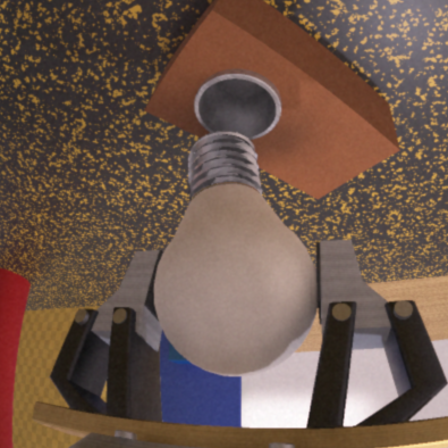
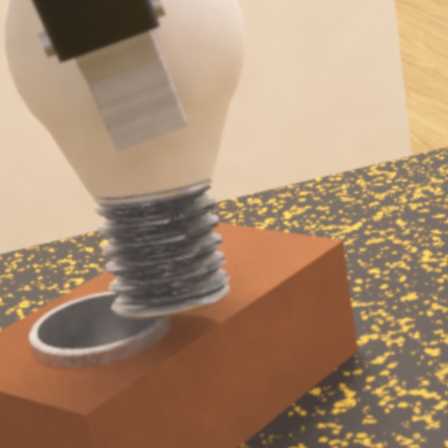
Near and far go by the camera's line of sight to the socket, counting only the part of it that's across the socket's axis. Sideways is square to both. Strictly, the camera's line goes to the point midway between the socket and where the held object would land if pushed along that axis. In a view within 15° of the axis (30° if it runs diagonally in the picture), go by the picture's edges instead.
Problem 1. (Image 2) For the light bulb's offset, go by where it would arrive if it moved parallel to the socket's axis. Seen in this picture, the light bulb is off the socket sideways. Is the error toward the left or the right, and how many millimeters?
Toward the right, 16.1 mm
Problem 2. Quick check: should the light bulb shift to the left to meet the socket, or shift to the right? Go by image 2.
It should shift to the left.
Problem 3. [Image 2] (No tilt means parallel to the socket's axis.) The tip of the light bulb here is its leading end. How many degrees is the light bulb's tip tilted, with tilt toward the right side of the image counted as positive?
-2°
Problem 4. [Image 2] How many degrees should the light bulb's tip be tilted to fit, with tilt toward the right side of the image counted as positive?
2°
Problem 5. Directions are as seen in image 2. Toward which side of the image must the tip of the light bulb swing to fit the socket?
Right
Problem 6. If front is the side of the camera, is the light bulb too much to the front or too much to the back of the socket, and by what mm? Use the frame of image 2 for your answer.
Too much to the front, 9.2 mm.
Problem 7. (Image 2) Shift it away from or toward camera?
Away
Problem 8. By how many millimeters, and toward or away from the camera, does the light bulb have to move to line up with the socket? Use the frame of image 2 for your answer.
9.2 mm away from the camera.
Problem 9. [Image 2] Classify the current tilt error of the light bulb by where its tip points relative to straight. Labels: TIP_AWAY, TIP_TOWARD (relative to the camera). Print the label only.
TIP_TOWARD
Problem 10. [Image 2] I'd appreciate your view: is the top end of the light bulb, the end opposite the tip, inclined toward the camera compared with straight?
No
